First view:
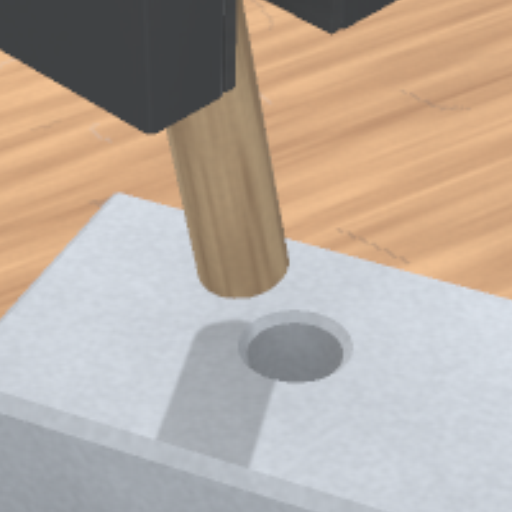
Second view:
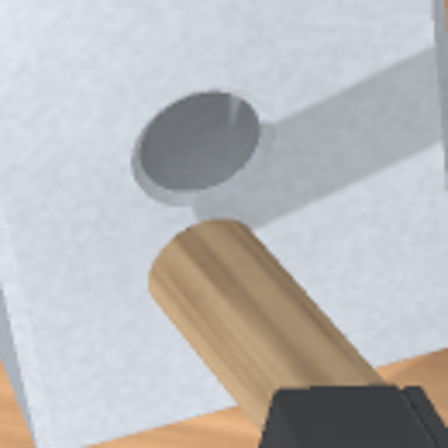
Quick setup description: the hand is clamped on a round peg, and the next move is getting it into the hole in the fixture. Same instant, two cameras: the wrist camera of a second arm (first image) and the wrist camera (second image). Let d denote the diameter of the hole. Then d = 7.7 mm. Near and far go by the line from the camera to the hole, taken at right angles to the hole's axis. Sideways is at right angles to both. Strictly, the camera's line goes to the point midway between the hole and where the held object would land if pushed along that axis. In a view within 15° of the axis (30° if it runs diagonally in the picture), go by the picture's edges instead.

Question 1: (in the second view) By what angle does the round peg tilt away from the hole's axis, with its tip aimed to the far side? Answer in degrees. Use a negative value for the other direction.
-6.8
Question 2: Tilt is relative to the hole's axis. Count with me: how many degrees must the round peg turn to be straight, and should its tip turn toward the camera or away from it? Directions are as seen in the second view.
6.8 degrees, away from the camera.
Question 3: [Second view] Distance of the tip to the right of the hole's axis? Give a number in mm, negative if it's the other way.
-3.6
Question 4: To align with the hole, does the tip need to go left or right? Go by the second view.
right
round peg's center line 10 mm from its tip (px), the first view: [226, 182]
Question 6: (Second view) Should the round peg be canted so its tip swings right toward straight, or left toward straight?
Right
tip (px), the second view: [194, 256]
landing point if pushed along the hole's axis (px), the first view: [244, 311]
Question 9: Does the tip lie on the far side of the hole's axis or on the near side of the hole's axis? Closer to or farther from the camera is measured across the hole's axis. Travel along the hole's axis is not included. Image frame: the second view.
far side
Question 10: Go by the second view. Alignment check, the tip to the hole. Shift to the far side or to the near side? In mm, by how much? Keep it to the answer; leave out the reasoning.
4.8 mm to the near side
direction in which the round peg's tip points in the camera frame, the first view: [0.11, 0.73, 0.68]
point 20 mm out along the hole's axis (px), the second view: [303, 329]
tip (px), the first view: [244, 274]
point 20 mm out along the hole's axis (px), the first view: [300, 135]
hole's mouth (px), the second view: [203, 148]
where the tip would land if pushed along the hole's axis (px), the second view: [178, 224]
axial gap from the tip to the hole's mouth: 3.8 mm
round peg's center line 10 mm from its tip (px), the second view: [270, 347]
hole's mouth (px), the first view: [295, 345]
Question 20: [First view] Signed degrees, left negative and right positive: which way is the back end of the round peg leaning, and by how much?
-8.1°
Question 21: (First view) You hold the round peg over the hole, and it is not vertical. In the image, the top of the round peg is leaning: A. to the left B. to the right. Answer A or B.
A
